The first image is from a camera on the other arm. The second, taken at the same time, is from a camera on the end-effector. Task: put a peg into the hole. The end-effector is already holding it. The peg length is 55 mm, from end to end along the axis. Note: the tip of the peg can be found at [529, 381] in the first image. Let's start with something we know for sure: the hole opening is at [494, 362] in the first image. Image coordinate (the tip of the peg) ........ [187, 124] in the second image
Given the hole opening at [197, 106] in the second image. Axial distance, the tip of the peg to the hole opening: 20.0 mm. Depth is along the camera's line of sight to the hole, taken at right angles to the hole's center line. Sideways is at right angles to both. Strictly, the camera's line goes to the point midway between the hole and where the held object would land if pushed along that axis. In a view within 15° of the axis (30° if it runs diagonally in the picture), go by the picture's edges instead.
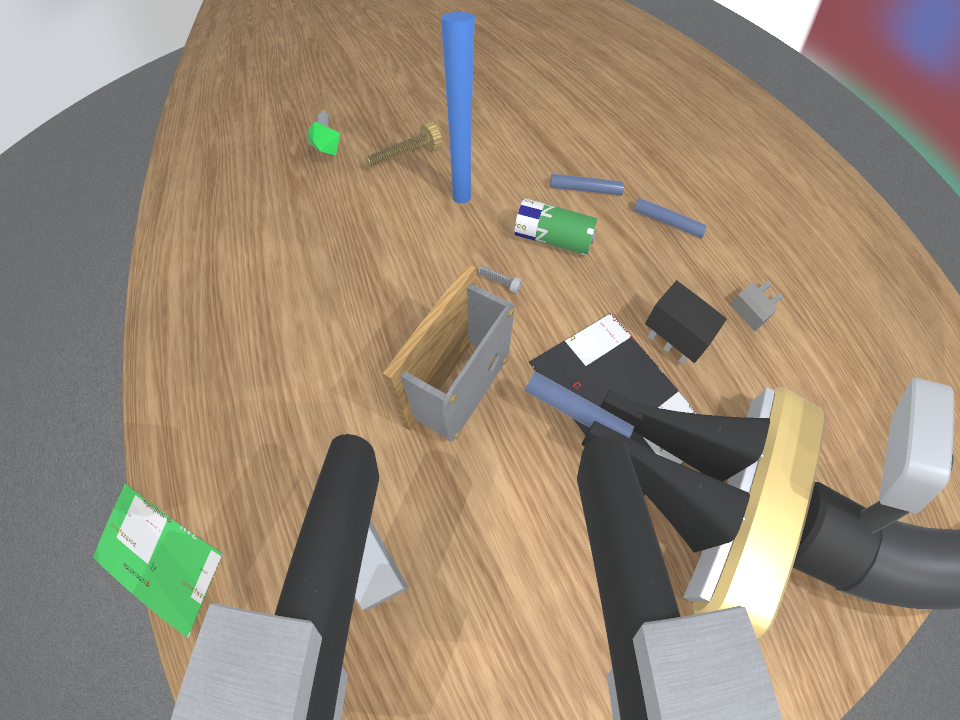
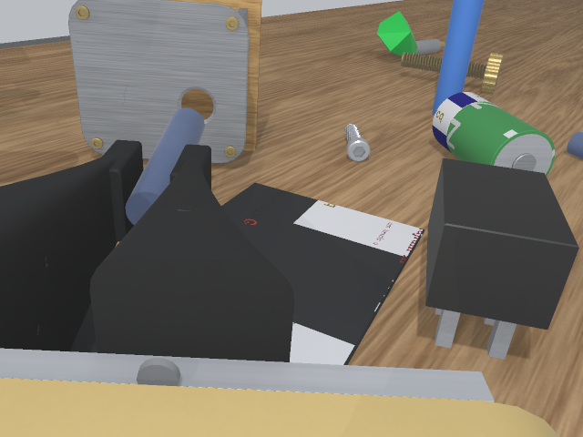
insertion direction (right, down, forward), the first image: [-0.86, -0.45, 0.24]
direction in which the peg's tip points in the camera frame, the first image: [-0.86, -0.48, 0.18]
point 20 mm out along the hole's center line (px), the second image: [187, 124]
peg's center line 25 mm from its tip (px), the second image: [173, 157]
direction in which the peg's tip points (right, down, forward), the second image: [0.00, -0.53, 0.85]
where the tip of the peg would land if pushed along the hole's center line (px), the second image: [197, 106]
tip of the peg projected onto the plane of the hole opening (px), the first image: [494, 362]

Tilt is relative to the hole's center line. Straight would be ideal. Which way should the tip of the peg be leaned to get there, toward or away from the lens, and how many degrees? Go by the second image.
Away from the lens, 3°
